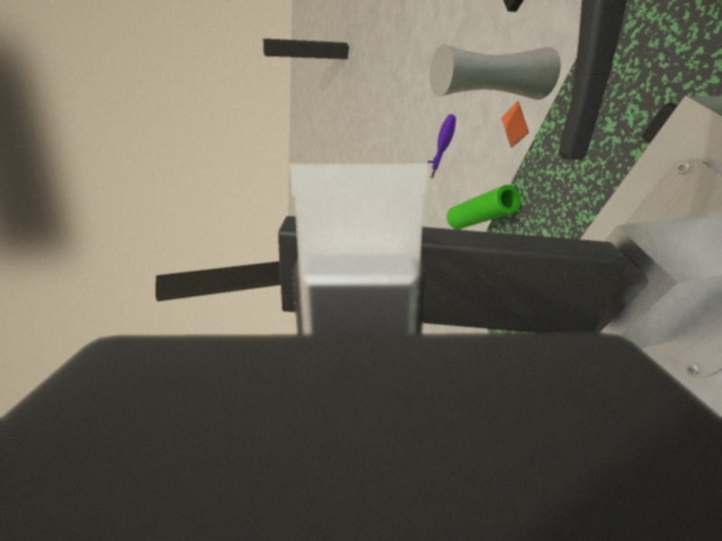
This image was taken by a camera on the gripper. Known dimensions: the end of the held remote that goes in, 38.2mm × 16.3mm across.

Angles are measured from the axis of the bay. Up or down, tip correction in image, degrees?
Up 15.1°

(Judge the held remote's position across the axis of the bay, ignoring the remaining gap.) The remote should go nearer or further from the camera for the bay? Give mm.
Further, 4 mm.

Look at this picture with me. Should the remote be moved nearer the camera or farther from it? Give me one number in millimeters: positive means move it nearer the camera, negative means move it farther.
-4 mm

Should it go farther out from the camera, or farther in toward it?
Farther out from the camera, 4 mm.

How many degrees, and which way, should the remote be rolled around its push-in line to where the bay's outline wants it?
15.6° clockwise.

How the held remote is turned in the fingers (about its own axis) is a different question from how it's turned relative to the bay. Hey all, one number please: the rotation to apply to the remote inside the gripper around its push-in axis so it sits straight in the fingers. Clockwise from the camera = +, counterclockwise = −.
-9.9°

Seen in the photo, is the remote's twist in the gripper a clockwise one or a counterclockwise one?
It's a clockwise twist.

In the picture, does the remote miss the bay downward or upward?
It misses upward in the picture.

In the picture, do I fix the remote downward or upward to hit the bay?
Fix it downward in the picture.

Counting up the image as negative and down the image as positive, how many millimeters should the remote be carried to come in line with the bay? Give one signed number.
+3 mm

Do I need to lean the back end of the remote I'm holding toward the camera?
Yes.
